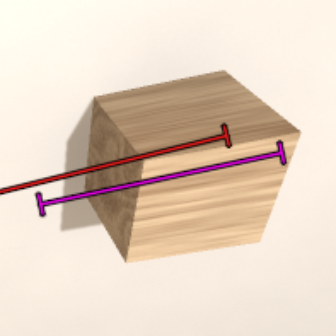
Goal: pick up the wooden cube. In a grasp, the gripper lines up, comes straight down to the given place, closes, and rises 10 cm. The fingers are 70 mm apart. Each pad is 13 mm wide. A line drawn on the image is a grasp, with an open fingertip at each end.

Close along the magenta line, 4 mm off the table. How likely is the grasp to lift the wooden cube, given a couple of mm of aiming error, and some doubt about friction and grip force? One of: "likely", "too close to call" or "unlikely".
likely
